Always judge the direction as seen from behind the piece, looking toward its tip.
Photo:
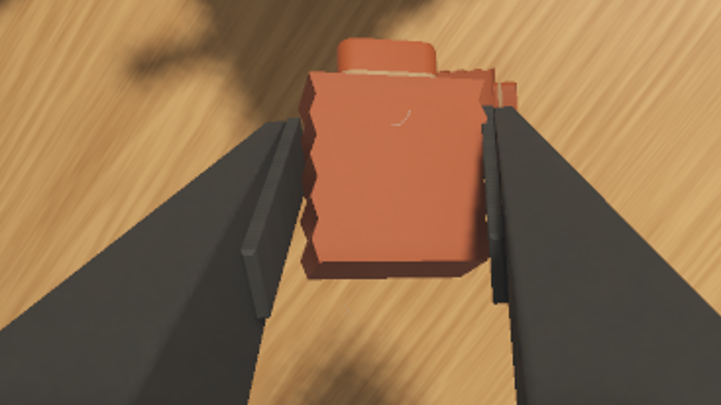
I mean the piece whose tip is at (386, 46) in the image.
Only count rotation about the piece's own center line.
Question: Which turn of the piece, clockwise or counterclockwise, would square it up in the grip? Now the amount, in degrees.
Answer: Counterclockwise, 17°
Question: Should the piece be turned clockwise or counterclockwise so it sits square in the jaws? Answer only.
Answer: Counterclockwise
